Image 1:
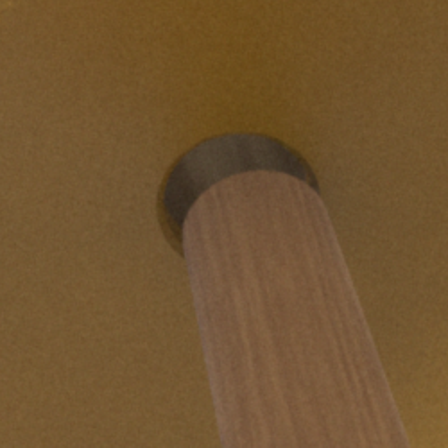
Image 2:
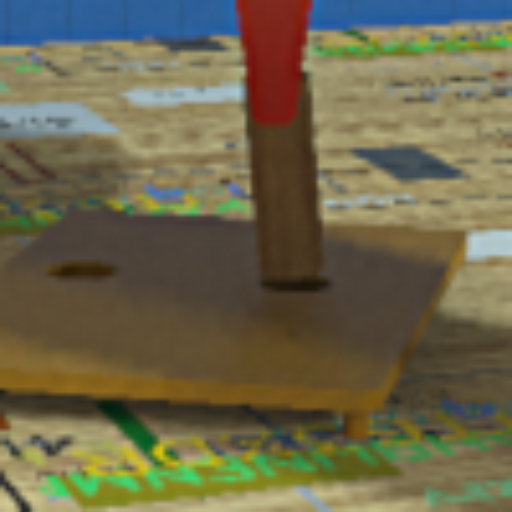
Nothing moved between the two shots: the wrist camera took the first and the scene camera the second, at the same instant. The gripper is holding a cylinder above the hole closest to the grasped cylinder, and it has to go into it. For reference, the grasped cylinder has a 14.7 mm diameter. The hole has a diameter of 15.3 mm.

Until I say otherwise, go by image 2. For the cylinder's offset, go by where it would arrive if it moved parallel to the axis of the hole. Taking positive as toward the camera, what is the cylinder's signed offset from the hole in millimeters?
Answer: +1 mm
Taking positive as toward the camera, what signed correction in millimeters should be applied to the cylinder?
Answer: -1 mm
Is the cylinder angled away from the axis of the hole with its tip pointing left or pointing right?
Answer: right
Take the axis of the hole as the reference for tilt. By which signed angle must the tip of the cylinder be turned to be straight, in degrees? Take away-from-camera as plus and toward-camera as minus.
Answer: -3°
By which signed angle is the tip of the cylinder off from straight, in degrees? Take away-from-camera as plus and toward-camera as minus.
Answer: +3°
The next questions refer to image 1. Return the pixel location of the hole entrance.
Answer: (238, 204)
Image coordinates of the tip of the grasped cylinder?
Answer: (255, 232)
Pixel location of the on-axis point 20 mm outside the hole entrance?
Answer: (262, 321)
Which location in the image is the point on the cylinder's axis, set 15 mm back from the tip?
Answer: (283, 333)
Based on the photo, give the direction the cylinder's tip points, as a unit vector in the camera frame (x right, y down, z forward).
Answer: [-0.05, -0.42, 0.91]
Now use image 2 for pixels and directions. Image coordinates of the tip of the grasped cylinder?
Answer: (291, 269)
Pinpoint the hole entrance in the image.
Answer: (296, 282)
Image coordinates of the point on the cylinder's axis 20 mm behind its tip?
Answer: (284, 181)
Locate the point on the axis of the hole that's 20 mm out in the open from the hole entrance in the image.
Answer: (297, 194)
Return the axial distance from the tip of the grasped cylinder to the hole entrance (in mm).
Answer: 3
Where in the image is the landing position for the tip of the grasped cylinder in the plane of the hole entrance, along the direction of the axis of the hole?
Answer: (291, 284)
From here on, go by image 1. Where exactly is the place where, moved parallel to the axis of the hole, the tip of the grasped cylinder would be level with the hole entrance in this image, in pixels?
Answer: (251, 213)
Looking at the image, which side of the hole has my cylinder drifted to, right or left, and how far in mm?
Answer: Right, 1 mm
